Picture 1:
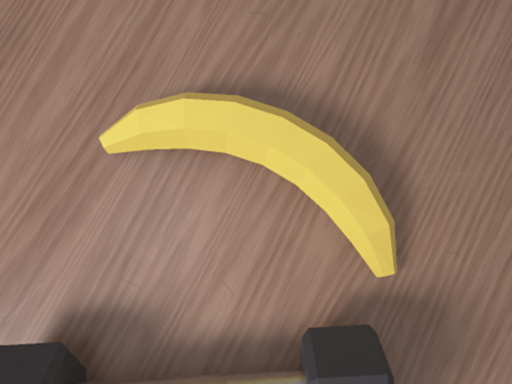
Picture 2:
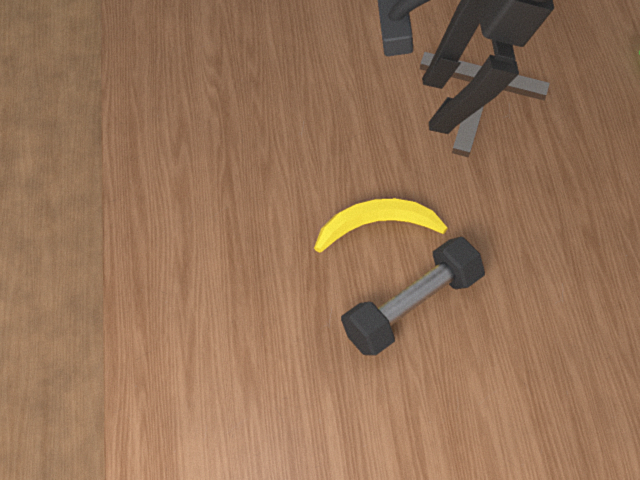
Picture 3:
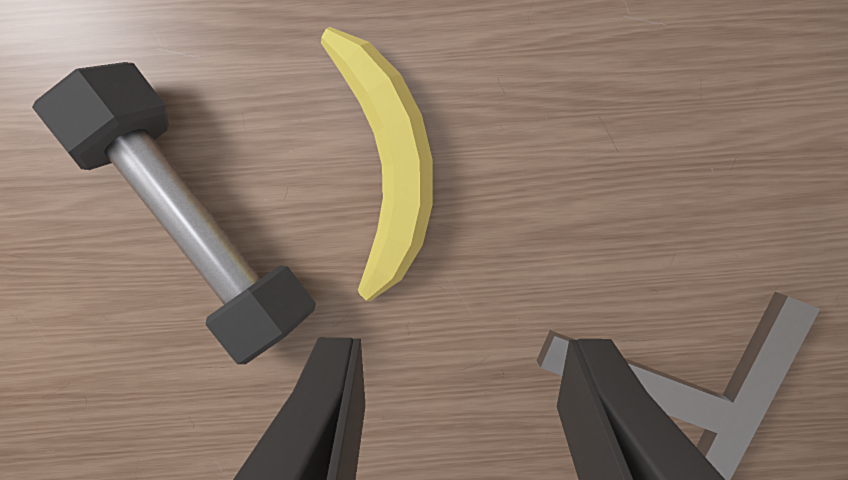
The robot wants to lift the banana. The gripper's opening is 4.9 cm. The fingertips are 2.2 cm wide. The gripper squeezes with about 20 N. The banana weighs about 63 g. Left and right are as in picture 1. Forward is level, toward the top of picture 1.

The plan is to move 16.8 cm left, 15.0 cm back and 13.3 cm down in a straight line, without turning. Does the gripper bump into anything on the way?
Yes
